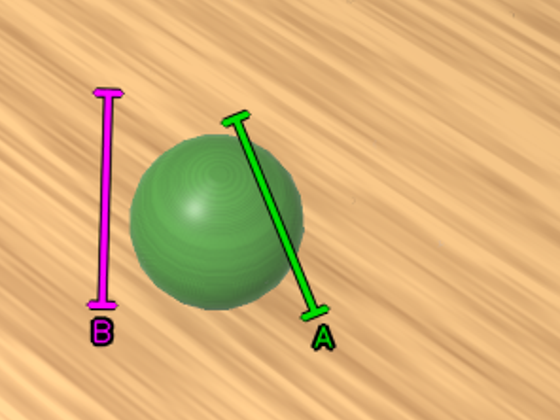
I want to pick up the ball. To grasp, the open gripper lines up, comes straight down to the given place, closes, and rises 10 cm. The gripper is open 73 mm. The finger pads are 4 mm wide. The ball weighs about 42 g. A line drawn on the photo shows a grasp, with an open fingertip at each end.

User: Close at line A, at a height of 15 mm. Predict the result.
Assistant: A finger catches its edge, and pushes it aside.
